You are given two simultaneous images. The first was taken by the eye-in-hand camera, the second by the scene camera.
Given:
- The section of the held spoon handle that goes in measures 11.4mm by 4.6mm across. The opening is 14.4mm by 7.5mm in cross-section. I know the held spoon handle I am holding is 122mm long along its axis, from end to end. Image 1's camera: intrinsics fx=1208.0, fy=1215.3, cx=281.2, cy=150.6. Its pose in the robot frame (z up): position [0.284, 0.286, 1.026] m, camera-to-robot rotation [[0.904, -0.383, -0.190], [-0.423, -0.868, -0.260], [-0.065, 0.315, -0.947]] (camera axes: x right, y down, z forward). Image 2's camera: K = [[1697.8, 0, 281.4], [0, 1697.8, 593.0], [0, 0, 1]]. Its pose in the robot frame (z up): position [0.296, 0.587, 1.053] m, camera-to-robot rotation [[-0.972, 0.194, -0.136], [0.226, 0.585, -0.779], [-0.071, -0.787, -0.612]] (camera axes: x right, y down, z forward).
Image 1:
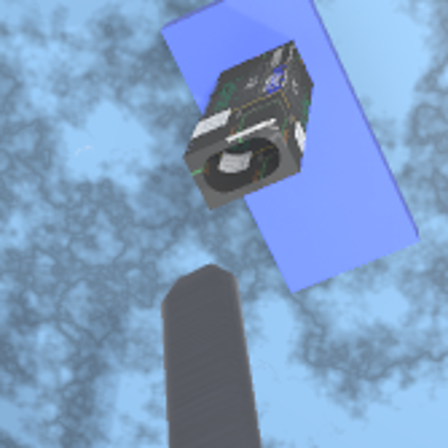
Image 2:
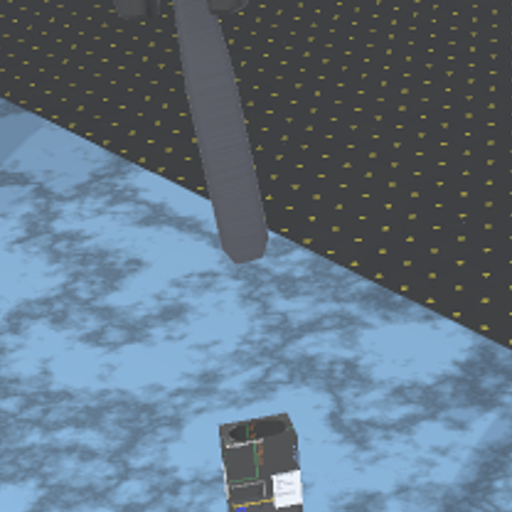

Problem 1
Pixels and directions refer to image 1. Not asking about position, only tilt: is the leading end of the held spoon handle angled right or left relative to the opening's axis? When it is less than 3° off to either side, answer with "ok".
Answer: Left
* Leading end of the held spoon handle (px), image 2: (249, 260)
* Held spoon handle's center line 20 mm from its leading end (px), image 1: (207, 371)
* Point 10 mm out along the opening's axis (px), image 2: (254, 395)
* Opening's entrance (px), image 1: (241, 165)
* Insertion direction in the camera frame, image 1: [0.07, -0.31, 0.95]
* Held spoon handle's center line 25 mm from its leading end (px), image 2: (225, 153)
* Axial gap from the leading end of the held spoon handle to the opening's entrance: 46 mm
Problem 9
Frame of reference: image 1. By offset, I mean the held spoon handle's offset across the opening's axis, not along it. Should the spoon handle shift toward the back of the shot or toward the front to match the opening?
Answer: Toward the front
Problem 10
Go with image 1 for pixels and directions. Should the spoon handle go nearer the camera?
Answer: Yes
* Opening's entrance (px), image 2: (257, 429)
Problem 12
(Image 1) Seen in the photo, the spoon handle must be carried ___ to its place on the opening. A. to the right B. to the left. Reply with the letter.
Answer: A
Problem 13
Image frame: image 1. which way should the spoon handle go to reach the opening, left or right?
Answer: right
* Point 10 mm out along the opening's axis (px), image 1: (235, 184)
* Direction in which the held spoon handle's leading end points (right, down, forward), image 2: [0.20, 0.89, 0.40]
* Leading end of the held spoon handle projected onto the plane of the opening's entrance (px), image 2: (264, 428)
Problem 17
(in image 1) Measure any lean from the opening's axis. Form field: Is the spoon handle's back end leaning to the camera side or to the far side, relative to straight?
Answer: The back end leans 8° to the far side.
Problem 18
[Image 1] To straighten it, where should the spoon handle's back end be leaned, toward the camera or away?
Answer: It should be leaned toward the camera.
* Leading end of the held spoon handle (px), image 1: (197, 277)
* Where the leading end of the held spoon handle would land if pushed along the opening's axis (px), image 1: (232, 168)
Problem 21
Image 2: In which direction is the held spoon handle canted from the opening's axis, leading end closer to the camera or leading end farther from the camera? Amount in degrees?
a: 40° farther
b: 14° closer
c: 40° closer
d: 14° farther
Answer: b
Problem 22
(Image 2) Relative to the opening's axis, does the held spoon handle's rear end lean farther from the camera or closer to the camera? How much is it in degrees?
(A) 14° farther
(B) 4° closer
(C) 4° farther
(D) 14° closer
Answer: A
